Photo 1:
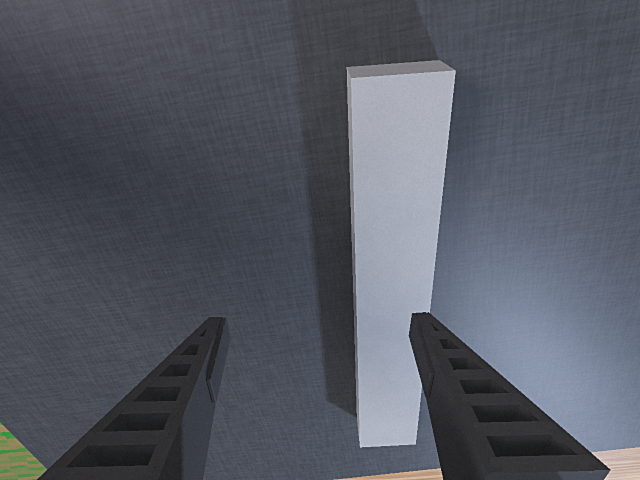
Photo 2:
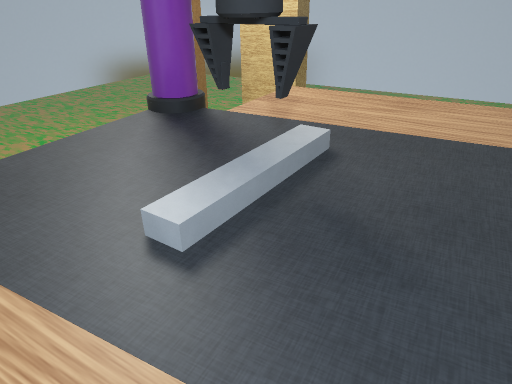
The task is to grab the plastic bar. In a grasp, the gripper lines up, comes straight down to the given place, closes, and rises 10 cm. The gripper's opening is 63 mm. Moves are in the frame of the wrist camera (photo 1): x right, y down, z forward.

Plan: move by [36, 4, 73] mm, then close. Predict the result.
It's held firmly, and lifts cleanly.
